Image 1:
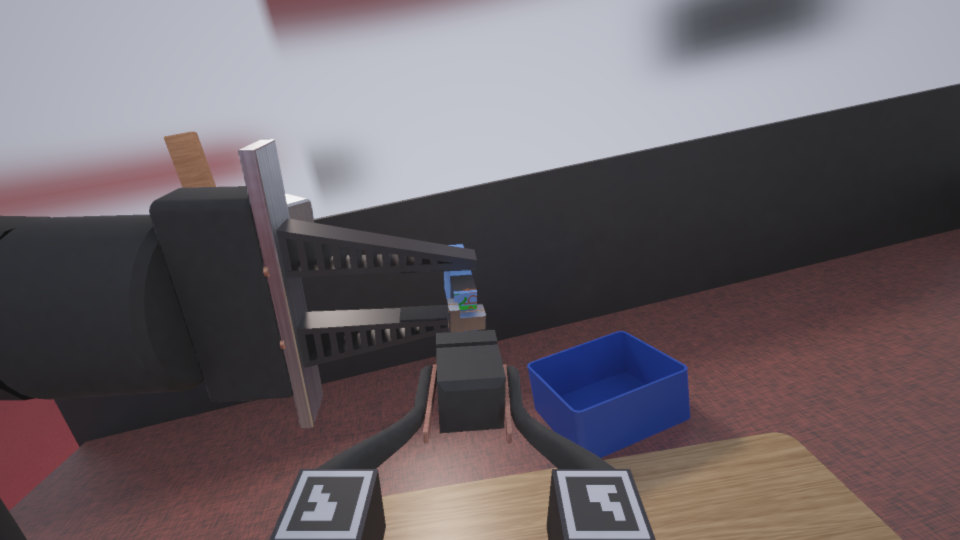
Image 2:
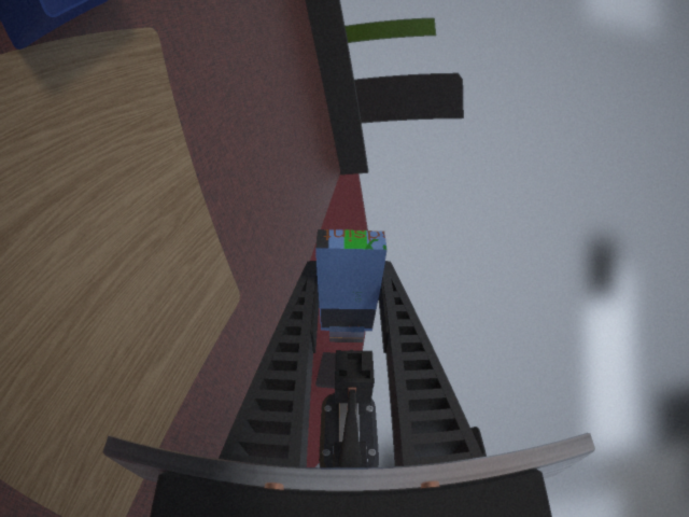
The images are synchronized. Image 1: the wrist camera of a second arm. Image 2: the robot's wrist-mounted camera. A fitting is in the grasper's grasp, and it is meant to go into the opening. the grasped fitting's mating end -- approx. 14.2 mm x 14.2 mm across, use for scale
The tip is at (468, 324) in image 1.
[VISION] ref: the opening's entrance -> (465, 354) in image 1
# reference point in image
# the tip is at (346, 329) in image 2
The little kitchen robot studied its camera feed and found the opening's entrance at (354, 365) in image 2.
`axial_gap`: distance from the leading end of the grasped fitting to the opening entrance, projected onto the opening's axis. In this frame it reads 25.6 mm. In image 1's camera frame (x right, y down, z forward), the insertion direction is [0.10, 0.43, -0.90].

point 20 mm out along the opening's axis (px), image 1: (461, 322)
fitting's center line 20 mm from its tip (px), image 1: (461, 298)
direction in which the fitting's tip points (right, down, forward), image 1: [0.16, 0.44, -0.88]
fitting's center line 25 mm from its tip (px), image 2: (348, 292)
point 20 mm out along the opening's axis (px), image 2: (356, 341)
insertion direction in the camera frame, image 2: [-0.01, 0.77, 0.64]
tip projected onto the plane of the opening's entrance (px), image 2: (345, 360)
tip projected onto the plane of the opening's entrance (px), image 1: (473, 365)
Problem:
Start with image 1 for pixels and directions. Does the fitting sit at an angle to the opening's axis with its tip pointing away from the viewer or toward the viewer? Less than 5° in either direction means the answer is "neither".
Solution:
neither
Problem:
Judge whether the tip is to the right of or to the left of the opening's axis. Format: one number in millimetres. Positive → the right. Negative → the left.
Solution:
2.2
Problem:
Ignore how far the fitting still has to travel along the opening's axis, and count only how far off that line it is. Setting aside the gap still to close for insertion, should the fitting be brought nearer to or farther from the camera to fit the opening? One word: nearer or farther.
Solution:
nearer
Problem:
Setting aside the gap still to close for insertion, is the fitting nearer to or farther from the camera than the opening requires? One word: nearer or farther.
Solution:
farther
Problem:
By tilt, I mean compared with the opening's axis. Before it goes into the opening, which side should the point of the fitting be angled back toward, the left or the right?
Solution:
It should be angled back toward the left.
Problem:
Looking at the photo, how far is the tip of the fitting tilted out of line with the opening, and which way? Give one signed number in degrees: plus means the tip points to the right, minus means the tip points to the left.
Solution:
3°
